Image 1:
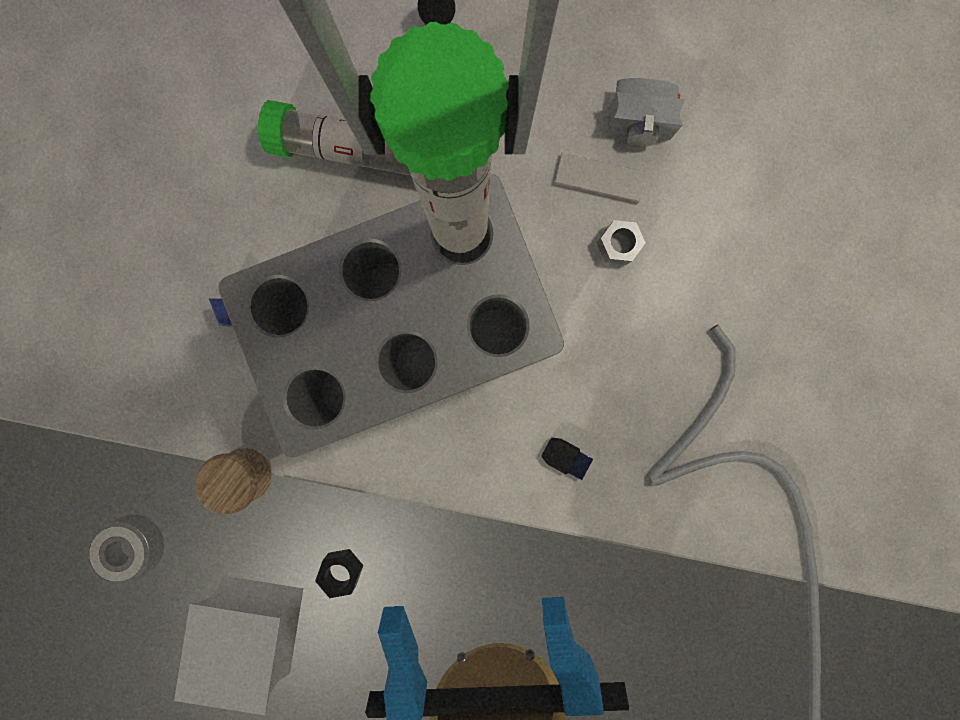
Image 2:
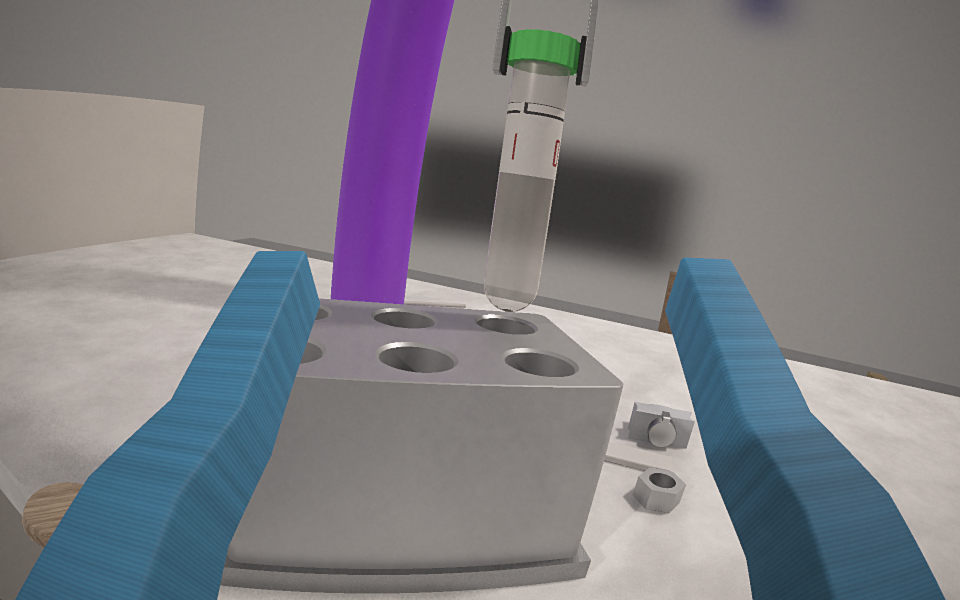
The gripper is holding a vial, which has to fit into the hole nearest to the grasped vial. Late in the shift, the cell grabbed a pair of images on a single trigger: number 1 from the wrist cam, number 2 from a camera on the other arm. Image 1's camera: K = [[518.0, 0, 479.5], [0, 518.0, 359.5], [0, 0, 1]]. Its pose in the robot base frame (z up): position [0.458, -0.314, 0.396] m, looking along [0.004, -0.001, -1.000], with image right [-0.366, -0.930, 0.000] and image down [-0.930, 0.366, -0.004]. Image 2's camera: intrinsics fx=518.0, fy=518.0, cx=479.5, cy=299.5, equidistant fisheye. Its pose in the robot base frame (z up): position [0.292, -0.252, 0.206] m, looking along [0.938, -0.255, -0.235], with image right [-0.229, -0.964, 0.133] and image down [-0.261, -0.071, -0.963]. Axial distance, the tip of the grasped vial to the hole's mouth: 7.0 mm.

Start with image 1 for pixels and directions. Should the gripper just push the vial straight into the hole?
Yes. It's lined up and straight, so guide it straight in.
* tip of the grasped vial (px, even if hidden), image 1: (460, 231)
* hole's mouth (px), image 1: (462, 233)
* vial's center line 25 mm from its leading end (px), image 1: (458, 216)
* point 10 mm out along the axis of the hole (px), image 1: (461, 228)
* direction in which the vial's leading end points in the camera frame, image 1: [0.00, 0.00, 1.00]
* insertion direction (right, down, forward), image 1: [0.00, 0.00, 1.00]
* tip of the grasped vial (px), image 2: (507, 310)
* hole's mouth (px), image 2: (506, 324)
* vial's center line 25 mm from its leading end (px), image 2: (514, 259)
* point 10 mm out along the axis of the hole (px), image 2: (509, 304)
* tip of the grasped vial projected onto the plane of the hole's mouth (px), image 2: (505, 324)
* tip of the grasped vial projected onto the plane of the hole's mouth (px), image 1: (460, 234)
